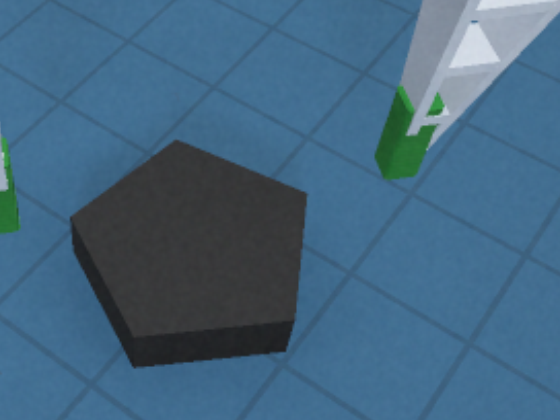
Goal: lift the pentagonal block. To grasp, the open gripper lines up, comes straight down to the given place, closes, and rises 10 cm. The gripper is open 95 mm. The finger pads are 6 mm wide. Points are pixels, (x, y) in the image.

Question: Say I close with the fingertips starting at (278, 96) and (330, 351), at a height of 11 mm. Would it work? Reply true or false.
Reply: false
